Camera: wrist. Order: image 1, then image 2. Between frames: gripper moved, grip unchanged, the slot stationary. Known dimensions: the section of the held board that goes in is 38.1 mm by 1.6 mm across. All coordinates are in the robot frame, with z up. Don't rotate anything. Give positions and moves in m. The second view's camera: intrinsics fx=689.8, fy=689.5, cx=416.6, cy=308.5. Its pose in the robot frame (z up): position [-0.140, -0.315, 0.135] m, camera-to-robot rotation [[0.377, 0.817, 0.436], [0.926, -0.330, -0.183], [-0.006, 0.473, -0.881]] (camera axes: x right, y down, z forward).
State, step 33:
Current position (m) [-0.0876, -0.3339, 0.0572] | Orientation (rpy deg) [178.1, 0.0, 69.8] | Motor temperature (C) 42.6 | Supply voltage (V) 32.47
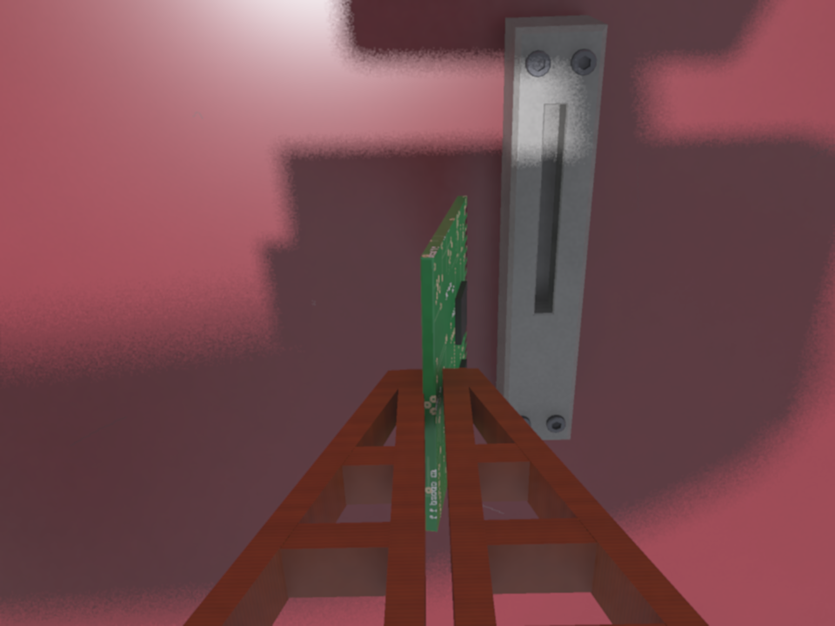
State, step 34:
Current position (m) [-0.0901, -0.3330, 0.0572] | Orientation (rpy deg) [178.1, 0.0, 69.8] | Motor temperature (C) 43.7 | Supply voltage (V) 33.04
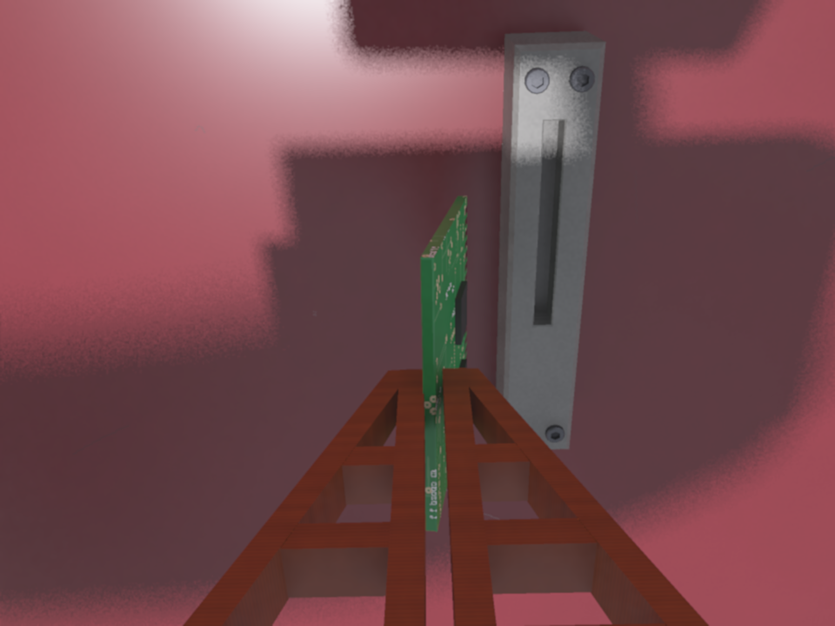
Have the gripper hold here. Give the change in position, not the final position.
[0.0000, 0.0000, 0.0000]

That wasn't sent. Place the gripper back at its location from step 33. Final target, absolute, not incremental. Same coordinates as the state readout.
[-0.0876, -0.3339, 0.0572]
